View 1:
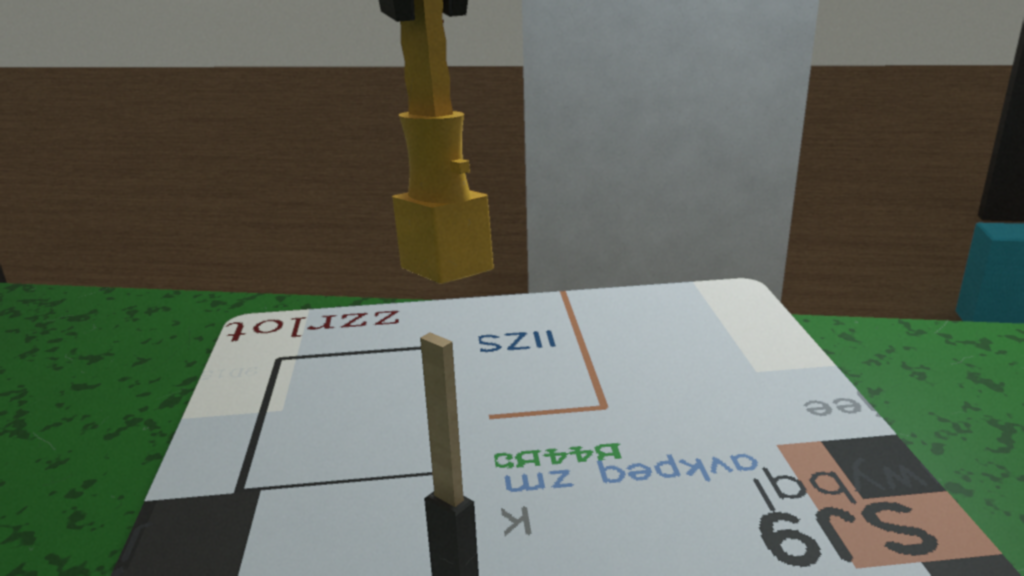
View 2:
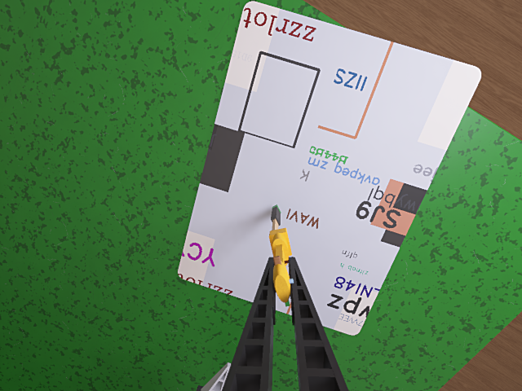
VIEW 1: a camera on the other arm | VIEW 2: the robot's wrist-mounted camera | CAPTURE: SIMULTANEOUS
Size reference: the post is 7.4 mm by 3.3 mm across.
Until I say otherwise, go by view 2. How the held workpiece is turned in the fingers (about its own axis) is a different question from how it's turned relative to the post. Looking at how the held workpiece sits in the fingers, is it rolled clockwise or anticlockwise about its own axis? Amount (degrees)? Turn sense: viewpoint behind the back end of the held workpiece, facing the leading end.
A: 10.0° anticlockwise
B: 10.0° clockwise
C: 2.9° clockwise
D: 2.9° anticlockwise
A
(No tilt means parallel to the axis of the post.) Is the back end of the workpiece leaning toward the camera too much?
Yes
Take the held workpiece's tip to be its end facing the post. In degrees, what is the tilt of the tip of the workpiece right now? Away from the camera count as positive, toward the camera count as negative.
+7.6°
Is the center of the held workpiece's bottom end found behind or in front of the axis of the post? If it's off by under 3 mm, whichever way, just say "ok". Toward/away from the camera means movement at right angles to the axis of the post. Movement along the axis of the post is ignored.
in front
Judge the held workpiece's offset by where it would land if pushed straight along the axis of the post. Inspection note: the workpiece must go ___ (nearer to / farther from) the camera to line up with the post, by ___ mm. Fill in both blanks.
Farther from, 4.5 mm
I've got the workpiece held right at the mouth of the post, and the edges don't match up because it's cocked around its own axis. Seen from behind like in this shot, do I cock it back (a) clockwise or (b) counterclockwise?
b
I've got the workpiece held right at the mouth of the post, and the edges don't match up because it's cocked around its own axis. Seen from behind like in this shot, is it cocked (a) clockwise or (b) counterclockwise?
a
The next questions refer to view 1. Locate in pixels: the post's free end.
(436, 339)
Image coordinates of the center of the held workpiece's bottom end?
(446, 268)
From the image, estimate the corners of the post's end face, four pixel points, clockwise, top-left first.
(419, 337), (429, 332), (452, 341), (442, 347)
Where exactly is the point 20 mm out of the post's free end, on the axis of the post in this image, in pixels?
(429, 260)
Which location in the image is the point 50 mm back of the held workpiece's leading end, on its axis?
(423, 42)
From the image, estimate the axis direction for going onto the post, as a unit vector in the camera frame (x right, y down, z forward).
[0.03, 0.90, 0.44]
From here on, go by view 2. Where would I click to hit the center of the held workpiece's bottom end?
(280, 239)
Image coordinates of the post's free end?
(274, 237)
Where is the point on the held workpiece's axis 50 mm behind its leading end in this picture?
(280, 260)
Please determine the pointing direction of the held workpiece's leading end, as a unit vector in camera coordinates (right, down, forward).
[0.08, -0.06, 1.00]
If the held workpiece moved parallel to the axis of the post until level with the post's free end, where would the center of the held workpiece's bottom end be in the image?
(280, 233)
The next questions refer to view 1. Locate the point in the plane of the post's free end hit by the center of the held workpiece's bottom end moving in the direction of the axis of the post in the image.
(450, 326)
